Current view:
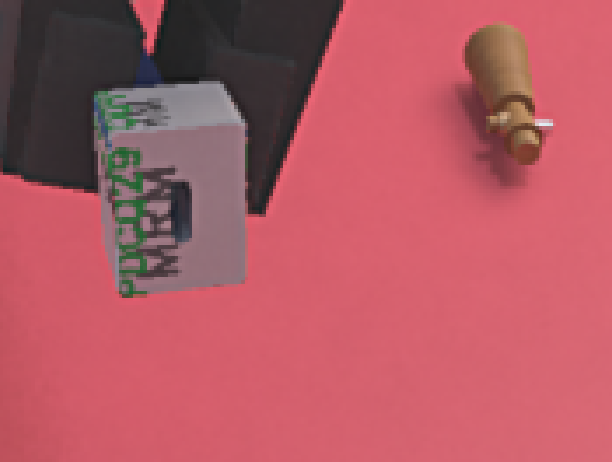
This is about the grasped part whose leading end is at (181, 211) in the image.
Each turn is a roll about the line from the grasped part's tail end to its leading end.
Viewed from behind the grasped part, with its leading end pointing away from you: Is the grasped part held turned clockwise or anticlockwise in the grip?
Clockwise

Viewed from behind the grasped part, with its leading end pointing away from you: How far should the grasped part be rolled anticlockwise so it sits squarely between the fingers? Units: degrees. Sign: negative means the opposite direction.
16

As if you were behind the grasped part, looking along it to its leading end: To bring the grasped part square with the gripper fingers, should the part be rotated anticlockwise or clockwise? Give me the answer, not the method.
Anticlockwise

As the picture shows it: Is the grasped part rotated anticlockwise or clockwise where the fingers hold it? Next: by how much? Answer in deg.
16° anticlockwise
